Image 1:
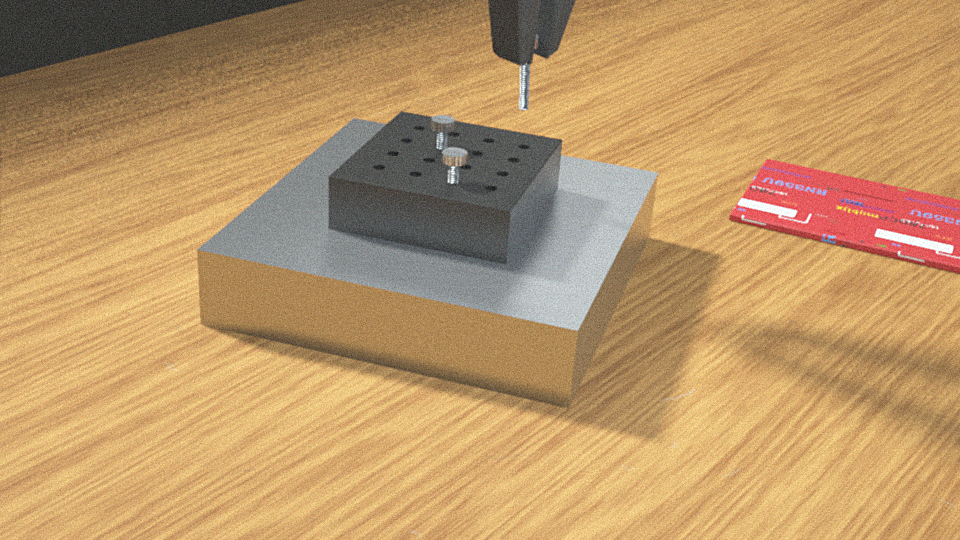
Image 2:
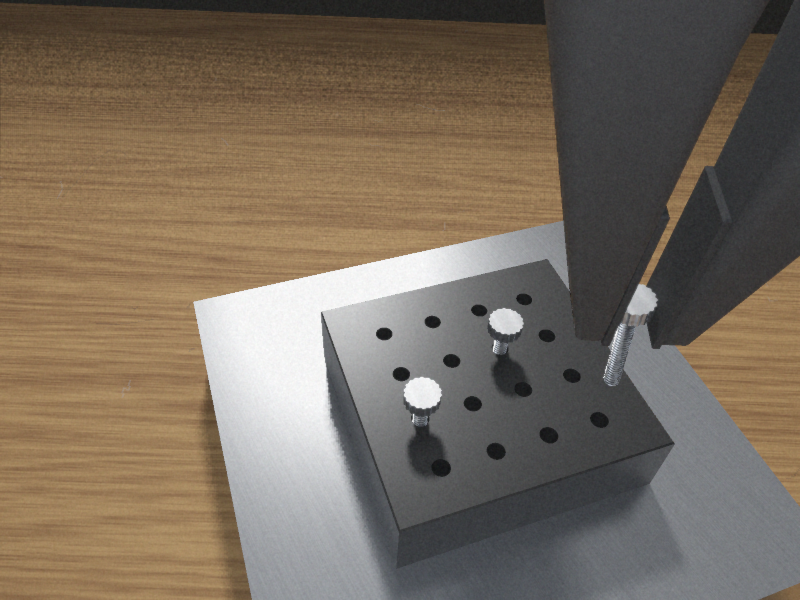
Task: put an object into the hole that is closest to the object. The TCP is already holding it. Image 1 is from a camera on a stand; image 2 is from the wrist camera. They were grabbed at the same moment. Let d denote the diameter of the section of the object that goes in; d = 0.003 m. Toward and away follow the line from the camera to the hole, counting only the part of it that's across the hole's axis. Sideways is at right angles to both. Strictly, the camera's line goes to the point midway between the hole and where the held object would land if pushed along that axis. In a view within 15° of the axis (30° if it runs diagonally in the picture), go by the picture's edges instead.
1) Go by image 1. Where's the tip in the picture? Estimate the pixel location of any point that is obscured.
(523, 108)
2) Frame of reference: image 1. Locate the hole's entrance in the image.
(524, 146)
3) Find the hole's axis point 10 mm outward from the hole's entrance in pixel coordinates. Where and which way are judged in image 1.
(526, 116)
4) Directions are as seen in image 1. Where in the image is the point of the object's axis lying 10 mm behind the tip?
(524, 78)
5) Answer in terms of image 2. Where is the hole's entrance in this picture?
(599, 419)
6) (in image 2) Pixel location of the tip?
(611, 380)
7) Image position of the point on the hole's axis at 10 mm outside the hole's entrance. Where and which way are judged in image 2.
(612, 391)
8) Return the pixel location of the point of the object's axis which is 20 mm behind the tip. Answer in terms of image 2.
(630, 311)
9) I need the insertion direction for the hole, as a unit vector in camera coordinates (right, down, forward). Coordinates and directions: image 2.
[-0.03, 0.67, 0.74]
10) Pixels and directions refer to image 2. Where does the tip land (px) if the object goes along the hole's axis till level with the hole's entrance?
(595, 416)
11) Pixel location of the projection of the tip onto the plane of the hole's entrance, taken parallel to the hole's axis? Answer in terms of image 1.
(520, 146)
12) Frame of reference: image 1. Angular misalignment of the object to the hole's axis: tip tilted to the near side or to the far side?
far side
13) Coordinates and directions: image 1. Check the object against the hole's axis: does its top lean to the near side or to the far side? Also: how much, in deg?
near side, 5 degrees
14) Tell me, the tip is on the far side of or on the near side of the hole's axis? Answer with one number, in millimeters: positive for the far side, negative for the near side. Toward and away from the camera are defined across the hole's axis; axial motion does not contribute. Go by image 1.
0
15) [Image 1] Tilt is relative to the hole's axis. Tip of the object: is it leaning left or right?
Right.
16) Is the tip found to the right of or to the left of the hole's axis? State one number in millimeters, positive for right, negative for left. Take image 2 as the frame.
-1
